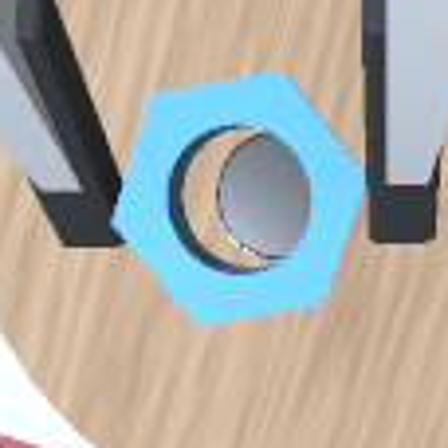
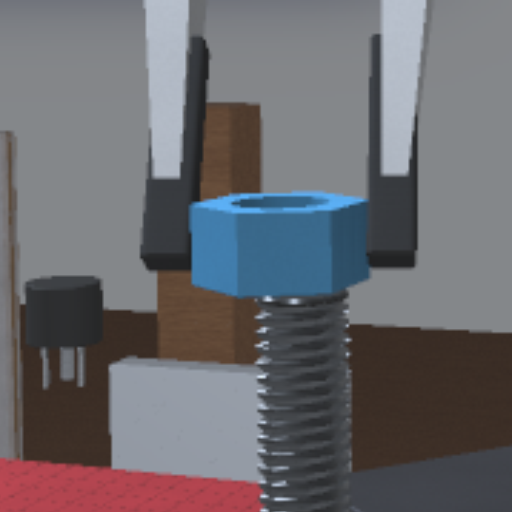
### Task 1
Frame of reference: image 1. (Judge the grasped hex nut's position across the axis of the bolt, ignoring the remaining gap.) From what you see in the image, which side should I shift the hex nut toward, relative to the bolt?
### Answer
The right
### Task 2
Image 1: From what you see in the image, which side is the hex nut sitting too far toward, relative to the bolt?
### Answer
The left
